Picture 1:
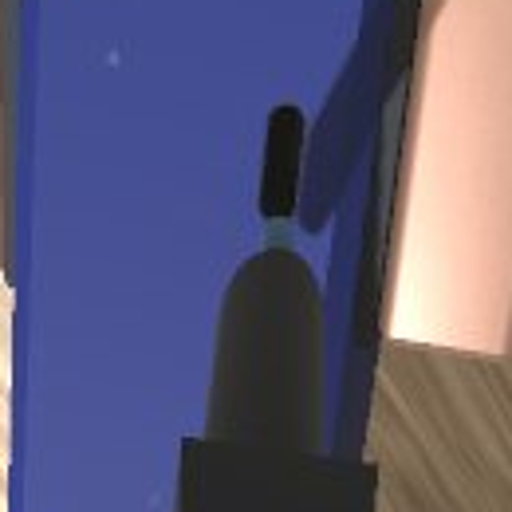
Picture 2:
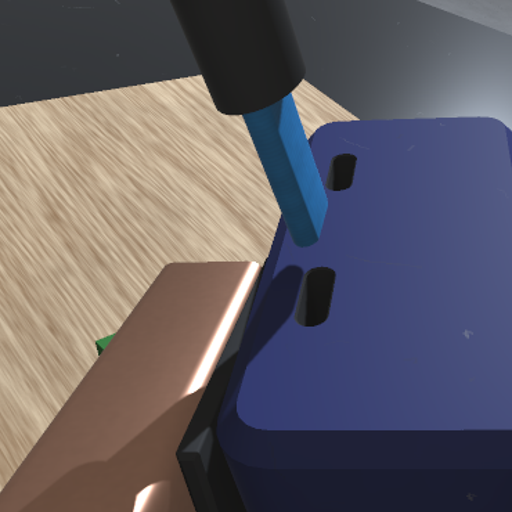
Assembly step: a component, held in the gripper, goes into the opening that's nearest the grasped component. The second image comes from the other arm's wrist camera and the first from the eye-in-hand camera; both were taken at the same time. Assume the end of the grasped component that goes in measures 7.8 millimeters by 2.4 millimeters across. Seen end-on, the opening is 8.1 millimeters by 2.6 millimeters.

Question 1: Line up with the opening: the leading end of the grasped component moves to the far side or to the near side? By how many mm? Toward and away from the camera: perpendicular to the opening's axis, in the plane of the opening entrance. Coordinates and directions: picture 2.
7 mm to the near side

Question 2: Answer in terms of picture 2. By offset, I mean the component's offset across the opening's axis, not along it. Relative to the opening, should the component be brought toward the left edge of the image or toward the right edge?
It should be brought toward the left edge.

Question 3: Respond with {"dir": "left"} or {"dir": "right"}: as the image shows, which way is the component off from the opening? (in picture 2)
{"dir": "right"}

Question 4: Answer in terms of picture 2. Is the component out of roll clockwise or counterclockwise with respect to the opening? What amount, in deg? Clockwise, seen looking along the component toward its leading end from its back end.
2° clockwise

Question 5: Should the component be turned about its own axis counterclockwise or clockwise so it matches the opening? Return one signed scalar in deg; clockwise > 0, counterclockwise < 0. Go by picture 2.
-2

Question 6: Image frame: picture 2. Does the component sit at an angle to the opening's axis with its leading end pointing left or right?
right
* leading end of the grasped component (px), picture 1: (273,270)
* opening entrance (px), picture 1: (282,164)
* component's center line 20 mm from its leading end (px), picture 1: (268,361)
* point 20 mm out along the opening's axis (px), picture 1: (225,239)
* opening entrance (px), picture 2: (315,295)
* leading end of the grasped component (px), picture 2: (312,223)
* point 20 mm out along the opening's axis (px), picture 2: (271,50)
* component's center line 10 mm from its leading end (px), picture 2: (272,116)
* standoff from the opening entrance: 3 mm
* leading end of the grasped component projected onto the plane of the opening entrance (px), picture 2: (316,252)
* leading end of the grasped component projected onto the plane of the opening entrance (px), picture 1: (281,258)
